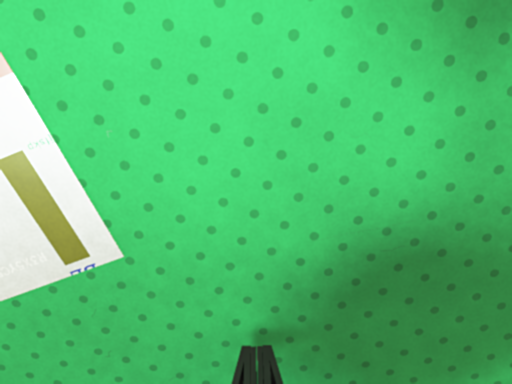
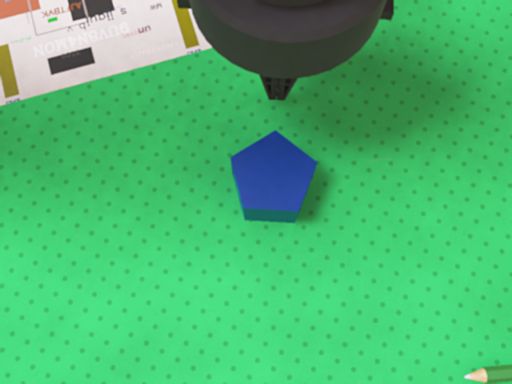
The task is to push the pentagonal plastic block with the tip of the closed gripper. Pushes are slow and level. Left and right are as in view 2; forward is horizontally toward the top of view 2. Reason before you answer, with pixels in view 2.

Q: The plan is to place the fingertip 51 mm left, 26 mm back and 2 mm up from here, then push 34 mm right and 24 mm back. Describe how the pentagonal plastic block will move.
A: Center of mass: (272, 181)
Path: (181, 136) to (244, 179)
Looking along the push, its line passes 7 mm right of the center of mass.
Pushing on the right turns it counterclockwise.
Answer: It slides, and turns counterclockwise by about 10° (seen from above).
